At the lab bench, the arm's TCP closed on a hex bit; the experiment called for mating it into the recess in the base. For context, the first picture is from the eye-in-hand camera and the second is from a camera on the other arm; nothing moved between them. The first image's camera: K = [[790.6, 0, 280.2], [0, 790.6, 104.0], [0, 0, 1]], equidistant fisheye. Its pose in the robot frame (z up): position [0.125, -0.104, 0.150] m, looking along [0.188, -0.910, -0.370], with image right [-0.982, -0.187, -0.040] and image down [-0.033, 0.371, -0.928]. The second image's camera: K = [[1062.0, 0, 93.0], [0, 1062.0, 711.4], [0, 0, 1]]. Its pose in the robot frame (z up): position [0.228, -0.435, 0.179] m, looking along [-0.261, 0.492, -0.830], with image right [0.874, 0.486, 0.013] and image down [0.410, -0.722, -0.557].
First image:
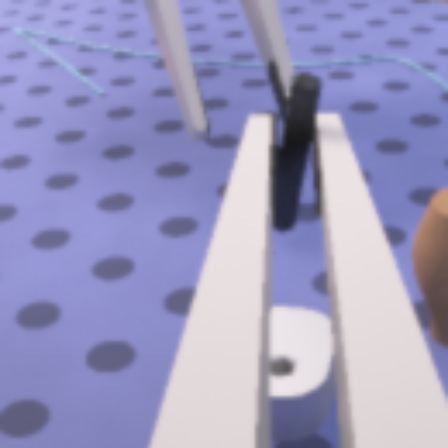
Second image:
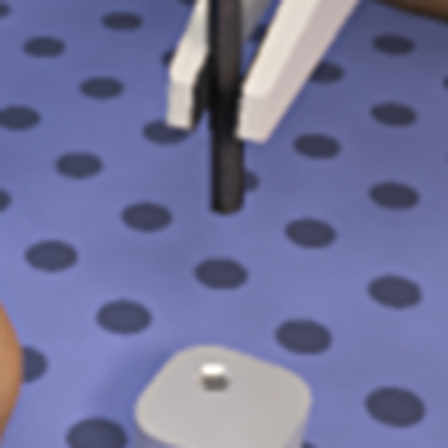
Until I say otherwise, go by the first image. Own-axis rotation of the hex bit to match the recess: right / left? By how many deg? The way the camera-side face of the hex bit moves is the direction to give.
Unclear from this view: somewhere between 20 deg left and 26 deg right. I'd look again from closer, or from another side.
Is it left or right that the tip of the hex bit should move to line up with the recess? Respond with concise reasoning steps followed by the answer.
Bottom at x=281, y=224, recess at x=280, y=365
Gap along the axis ≈ 40.1 mm
Pushed straight in, it lands at x=287, y=364
Its miss has a component of 6.7 px right
Scale that way ≈ 4.1 px/mm
Offset = 6.7 / 4.1 = 1.6 mm
Answer: Left
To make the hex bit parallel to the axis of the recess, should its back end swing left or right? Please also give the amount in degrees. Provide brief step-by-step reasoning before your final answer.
Bottom at x=281, y=224
30 mm back along its center line: x=301, y=108
If it were straight, that would be at x=275, y=96
The difference has a component of 25.7 px right
At about 5.01 px/mm, that's 25.7 / 5.01 = 5.1 mm
Its back end leans asin(5.1 / 30) = 10° that way, so its bottom points left
Answer: Left, 10 deg
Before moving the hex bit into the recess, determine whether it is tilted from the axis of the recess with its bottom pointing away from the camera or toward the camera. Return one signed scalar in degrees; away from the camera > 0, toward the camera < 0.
10
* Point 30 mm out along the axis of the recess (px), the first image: x=275, y=264
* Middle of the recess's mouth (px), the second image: x=214, y=378
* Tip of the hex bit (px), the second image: x=227, y=210
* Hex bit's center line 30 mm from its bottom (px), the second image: x=224, y=32
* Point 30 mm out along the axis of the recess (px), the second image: x=229, y=257
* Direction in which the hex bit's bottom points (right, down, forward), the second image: [0.10, 0.72, 0.69]
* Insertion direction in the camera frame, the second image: [-0.01, 0.56, 0.83]
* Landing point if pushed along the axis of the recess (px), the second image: x=206, y=378
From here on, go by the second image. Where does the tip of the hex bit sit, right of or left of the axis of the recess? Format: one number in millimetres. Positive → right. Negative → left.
-1.7
